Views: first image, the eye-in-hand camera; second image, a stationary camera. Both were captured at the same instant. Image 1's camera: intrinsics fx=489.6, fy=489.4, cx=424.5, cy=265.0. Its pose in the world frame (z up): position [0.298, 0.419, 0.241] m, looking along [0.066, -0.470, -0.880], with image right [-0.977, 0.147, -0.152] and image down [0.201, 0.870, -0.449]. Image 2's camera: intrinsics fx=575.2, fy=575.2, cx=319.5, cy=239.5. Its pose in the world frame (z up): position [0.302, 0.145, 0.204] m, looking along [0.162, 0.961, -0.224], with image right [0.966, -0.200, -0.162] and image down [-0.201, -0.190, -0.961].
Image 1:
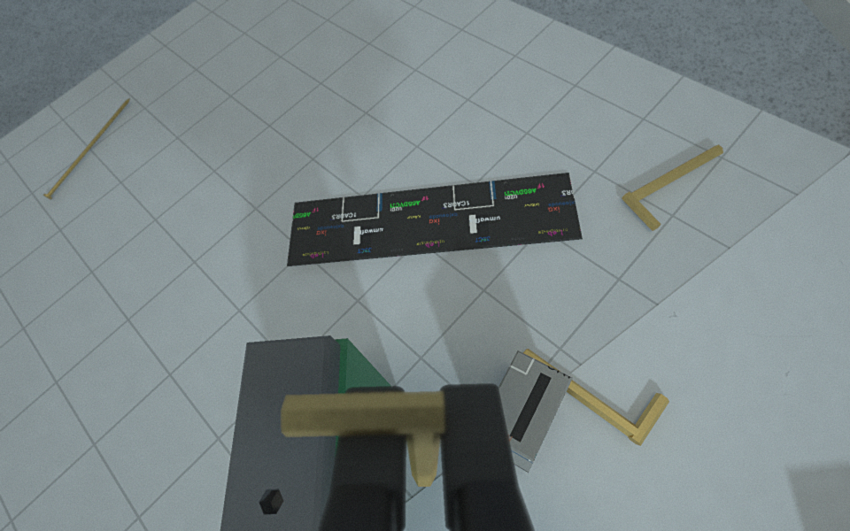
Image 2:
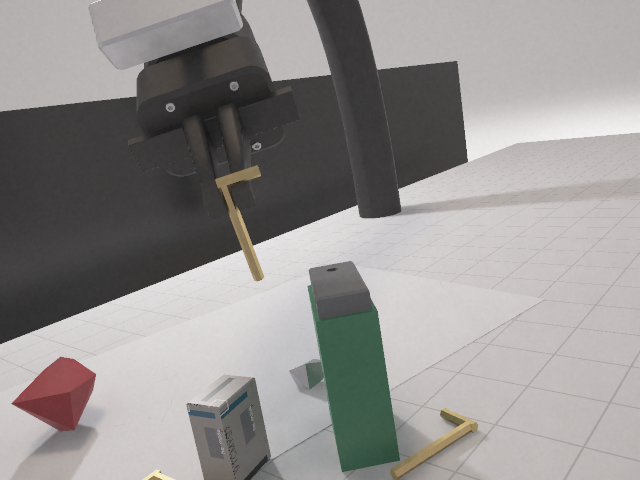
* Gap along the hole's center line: 2.8 mm
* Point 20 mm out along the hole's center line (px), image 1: (225, 498)
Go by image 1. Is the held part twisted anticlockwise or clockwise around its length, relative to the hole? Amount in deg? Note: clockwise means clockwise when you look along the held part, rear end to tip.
0°
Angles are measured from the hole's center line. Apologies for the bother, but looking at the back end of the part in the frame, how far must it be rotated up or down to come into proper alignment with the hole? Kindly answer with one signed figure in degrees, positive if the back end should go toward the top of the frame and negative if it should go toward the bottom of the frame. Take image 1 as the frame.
-6°
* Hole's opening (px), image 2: (331, 269)
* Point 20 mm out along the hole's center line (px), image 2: (325, 229)
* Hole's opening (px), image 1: (271, 501)
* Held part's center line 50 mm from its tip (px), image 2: (222, 180)
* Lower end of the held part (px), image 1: (424, 475)
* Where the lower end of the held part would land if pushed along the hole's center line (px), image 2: (260, 285)
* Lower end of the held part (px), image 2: (259, 279)
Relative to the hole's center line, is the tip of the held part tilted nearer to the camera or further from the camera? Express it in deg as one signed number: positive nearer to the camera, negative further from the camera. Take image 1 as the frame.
-8
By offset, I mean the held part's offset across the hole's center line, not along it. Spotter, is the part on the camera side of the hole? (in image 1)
Yes
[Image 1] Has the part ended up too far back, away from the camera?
No
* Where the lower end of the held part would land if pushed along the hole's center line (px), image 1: (426, 476)
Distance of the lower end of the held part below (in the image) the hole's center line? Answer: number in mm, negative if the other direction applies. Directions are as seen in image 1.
-9.8
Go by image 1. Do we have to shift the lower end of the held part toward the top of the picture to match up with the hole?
No
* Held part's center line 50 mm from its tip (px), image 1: (422, 410)
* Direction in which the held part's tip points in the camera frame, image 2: [0.30, 0.90, 0.30]
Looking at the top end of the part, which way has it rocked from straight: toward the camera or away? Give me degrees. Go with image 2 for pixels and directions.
Toward the camera, 4°
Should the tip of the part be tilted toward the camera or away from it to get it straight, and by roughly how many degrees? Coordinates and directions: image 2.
Toward the camera, 4°
